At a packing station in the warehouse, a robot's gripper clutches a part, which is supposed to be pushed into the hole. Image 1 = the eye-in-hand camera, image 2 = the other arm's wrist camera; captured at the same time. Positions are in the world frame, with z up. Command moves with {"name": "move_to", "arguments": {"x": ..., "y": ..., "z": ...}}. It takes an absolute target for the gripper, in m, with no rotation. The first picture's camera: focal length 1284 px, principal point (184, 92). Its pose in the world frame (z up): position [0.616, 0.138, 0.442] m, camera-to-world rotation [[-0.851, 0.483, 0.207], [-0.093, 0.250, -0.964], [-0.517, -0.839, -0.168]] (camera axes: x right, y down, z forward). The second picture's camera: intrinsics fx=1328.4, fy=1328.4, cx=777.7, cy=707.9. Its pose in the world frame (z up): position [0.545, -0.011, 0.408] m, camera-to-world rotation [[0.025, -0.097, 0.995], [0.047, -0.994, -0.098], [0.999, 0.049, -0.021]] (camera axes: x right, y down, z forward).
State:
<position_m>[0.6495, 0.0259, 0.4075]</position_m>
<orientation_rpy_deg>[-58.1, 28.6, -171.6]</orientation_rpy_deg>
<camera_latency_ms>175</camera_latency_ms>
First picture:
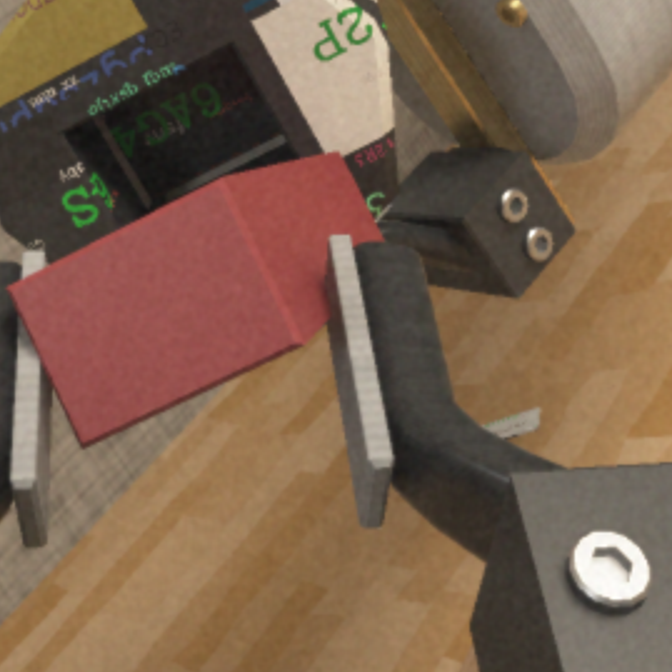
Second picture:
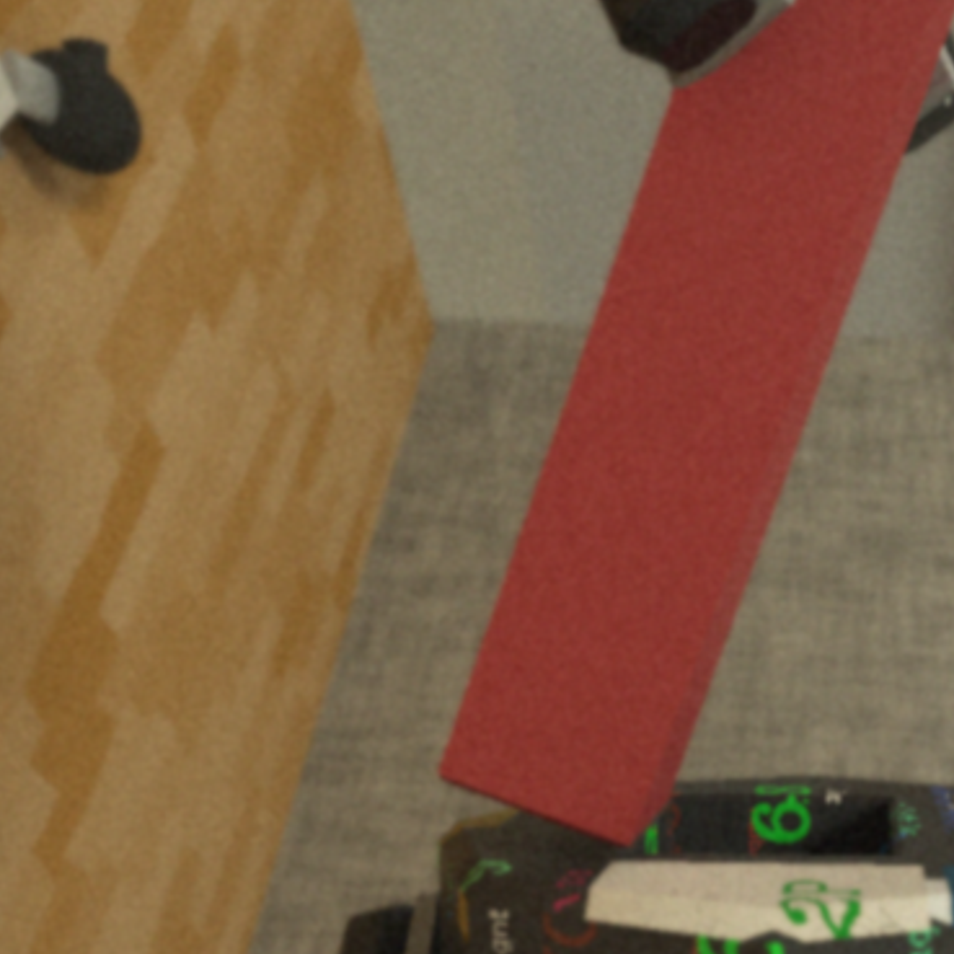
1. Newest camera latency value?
175 ms
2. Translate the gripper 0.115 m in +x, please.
{"name": "move_to", "arguments": {"x": 0.7645, "y": 0.0259, "z": 0.4075}}
